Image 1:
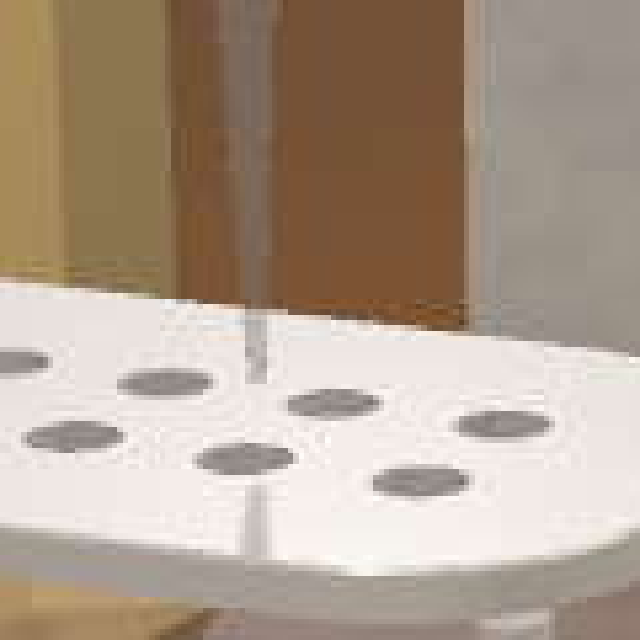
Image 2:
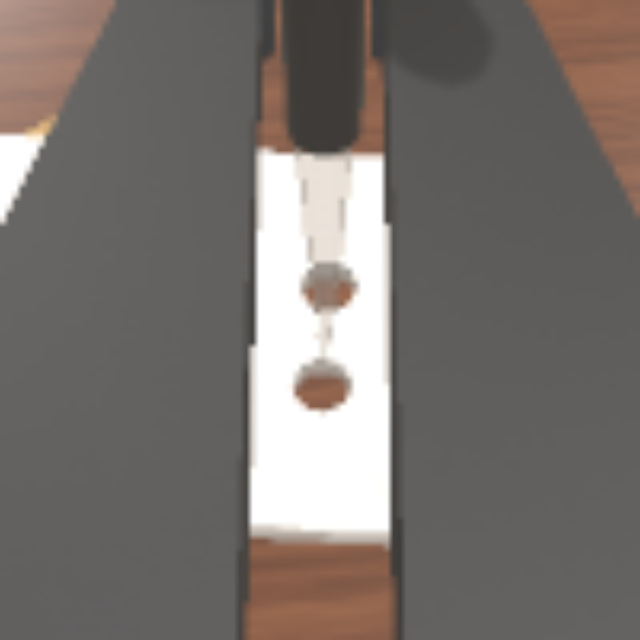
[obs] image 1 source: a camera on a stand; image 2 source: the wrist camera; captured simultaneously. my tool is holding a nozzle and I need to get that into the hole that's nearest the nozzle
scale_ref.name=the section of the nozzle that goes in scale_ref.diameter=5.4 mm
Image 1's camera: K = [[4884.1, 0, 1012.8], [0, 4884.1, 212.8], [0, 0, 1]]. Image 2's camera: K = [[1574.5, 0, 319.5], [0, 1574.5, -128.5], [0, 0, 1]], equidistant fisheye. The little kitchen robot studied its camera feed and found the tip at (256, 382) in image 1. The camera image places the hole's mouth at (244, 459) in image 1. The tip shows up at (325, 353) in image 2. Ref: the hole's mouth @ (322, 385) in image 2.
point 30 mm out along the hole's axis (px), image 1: (232, 23)
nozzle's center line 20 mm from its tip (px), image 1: (248, 93)
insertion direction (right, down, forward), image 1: [-0.01, 0.96, 0.27]
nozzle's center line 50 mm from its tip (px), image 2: (323, 84)
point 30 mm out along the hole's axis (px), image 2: (322, 251)
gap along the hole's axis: 0.5 cm
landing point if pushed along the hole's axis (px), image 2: (324, 372)
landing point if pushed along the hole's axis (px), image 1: (258, 452)

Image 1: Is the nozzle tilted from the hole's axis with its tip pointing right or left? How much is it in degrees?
0°

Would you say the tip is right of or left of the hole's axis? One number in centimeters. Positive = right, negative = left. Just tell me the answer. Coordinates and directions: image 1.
0.1

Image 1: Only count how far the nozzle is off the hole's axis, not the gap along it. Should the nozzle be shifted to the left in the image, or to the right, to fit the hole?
It should be shifted to the left.

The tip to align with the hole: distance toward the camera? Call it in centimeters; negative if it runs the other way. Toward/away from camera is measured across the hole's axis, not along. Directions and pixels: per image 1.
0.1

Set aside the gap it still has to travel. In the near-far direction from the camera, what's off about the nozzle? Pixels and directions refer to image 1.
It's too far from the camera.
